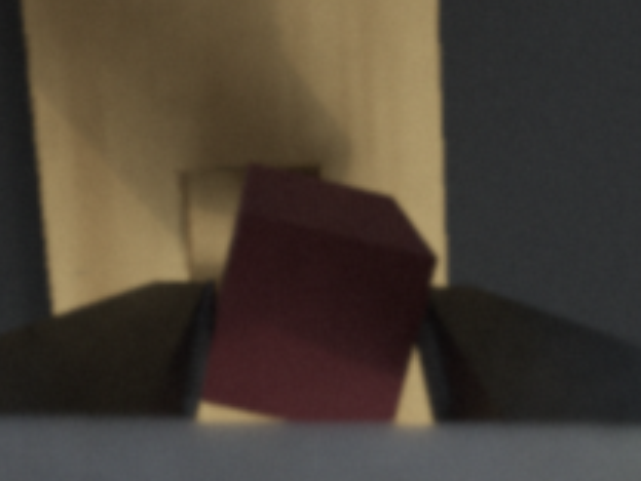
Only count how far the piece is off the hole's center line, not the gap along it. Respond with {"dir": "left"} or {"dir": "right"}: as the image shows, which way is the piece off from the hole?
{"dir": "right"}
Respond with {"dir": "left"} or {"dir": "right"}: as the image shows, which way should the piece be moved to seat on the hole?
{"dir": "left"}
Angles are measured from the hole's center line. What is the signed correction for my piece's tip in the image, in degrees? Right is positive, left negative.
2°
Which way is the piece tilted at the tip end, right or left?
Left
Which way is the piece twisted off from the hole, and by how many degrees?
Clockwise, 17°
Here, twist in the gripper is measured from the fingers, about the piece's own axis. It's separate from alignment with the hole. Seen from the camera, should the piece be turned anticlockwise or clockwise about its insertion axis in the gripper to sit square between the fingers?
Anticlockwise
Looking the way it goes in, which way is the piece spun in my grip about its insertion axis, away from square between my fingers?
Clockwise
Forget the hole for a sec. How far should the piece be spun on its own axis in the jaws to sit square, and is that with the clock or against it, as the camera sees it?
13 degrees against the clock
